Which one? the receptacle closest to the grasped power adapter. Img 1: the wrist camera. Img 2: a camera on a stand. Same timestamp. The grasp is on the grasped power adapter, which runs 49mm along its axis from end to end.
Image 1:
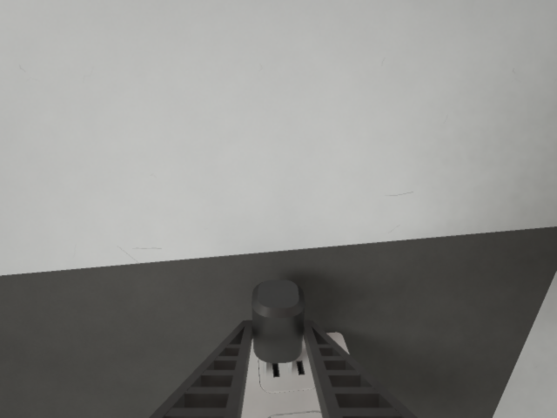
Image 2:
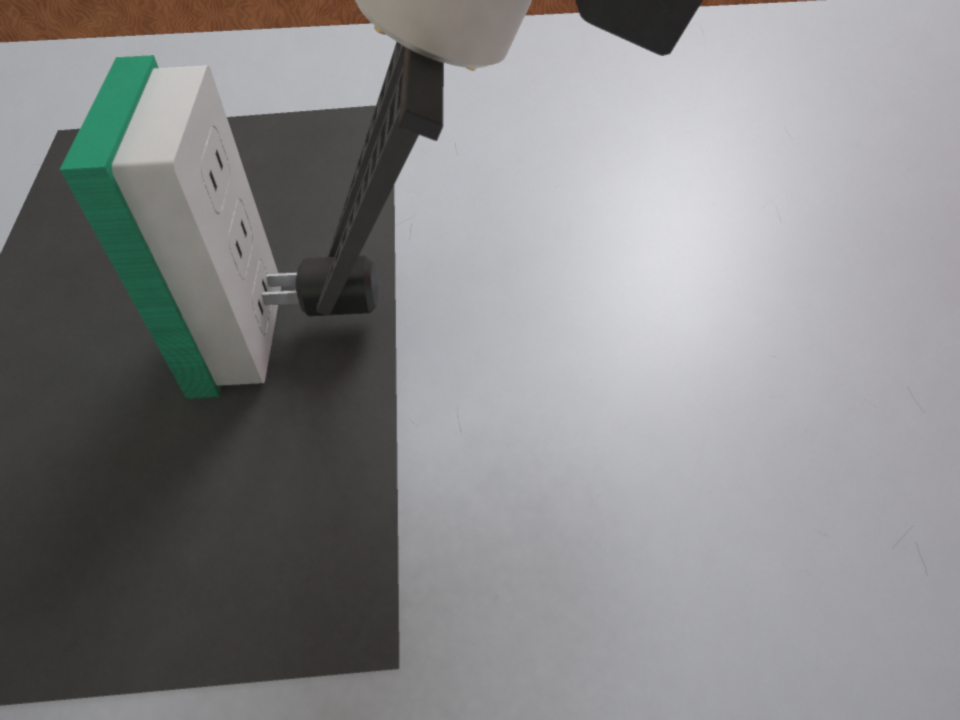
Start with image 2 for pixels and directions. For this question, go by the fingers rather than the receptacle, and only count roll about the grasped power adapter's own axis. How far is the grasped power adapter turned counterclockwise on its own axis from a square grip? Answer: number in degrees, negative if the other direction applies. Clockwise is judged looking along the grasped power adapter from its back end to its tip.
0
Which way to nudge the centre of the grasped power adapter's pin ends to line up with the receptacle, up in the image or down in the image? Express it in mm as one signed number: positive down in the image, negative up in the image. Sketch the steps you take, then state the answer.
Tip at (265, 289), receptacle at (262, 297)
Gap along the axis ≈ 0.2 mm
Pushed straight in, it lands at (264, 289)
Its miss has a component of 7.3 px up in the image
Scale that way ≈ 2.26 px/mm
Offset = 7.3 / 2.26 = 3.2 mm
Answer: 3.2
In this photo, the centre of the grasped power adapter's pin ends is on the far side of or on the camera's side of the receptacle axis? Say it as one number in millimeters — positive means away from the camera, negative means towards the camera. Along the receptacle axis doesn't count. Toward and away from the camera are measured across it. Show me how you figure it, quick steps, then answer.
Image 2: tip at (265, 289), receptacle at (262, 297)
Image 1: tip at (277, 367), receptacle at (288, 368)
Let g be the gap along the axis, d the offset away from image 2's camera, and s the offset downward in image 2
s ≈ -3.2 mm
In image 2 it looks 1.4 mm out along the axis: 0.96 g + 0.27 d = 1.4
In image 1 it looks -5.6 mm across the axis (right is positive): -0.82 d + 0.58 s = -5.6
Solving: g = 0.2 mm, d = 4.6 mm
Answer: 4.6
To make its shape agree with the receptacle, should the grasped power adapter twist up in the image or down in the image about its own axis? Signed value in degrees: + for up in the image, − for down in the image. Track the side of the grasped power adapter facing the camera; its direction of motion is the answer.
-5
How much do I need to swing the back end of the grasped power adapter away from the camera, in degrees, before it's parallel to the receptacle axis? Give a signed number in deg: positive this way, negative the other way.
0
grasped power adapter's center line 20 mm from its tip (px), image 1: (277, 340)
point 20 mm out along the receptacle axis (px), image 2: (307, 294)
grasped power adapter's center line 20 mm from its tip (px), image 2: (309, 287)
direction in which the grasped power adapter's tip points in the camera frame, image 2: [-1.00, 0.05, 0.01]
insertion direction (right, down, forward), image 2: [-1.00, 0.06, 0.01]
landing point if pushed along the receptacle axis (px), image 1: (277, 368)
